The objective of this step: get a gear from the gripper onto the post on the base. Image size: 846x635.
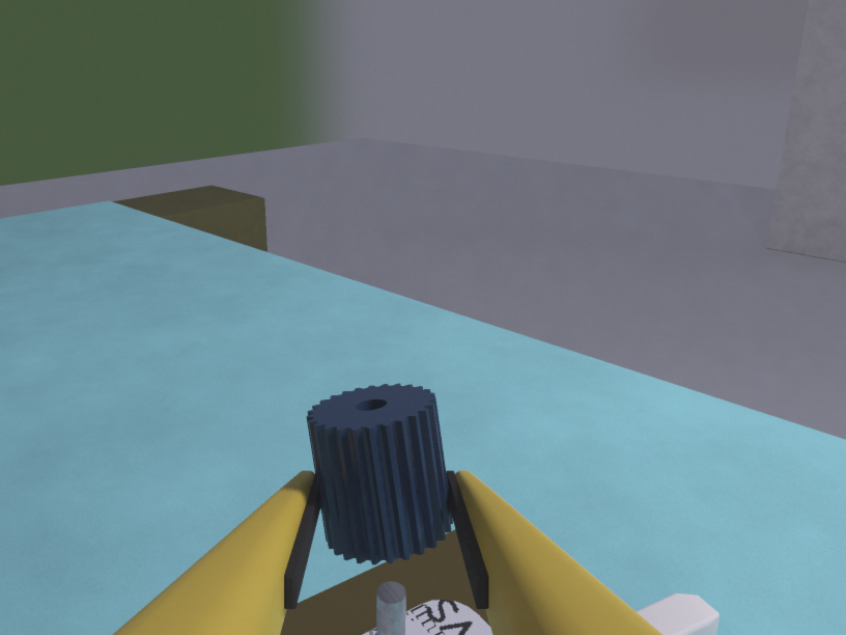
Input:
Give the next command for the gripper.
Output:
Swing the gear's top 8 degrees to the right and 11 degrees nearer to the camera, pivoting on its leading end. Then guide it straight on.
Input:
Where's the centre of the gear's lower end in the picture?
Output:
(389, 527)
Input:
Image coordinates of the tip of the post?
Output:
(391, 592)
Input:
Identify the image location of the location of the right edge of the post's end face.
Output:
(405, 592)
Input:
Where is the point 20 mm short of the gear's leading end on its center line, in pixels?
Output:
(372, 417)
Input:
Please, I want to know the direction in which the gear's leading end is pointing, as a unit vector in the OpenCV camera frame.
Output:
[0.14, 0.98, 0.11]
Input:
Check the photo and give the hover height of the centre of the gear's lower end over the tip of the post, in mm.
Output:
13.6 mm
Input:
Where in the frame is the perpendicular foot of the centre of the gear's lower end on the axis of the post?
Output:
(391, 529)
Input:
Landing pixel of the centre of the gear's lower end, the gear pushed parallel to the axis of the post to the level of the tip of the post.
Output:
(389, 590)
